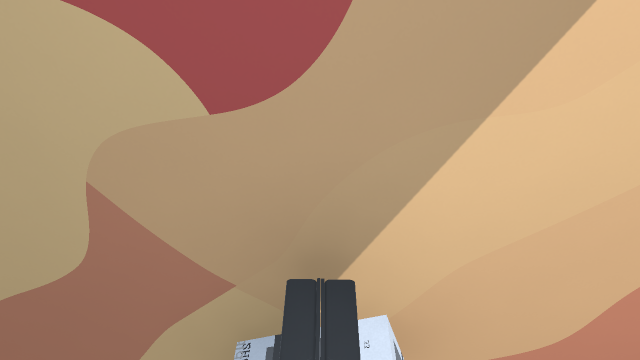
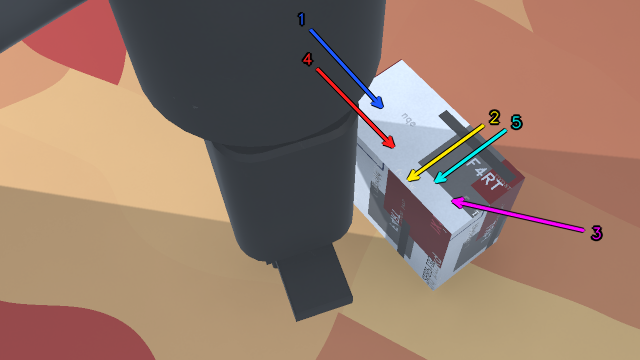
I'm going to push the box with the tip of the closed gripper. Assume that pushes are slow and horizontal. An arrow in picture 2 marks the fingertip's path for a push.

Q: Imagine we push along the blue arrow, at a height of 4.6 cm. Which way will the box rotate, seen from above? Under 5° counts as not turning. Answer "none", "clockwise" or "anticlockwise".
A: none
